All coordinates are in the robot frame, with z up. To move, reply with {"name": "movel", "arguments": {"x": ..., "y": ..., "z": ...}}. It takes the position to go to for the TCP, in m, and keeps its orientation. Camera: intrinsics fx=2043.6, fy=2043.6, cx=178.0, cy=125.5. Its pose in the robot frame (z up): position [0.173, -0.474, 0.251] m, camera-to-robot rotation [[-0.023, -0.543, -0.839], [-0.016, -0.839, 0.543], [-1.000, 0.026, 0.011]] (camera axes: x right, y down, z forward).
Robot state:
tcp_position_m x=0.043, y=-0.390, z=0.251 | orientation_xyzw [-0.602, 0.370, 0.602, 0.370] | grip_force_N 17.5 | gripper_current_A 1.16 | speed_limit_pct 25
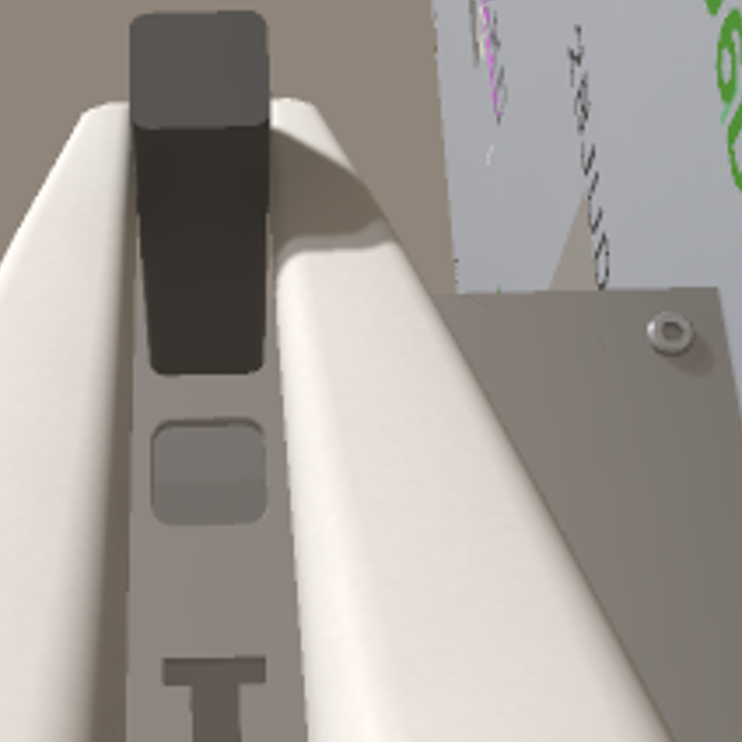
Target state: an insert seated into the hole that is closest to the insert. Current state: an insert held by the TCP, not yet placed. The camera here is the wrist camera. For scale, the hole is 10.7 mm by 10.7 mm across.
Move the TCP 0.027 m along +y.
{"name": "movel", "arguments": {"x": 0.043, "y": -0.363, "z": 0.251}}
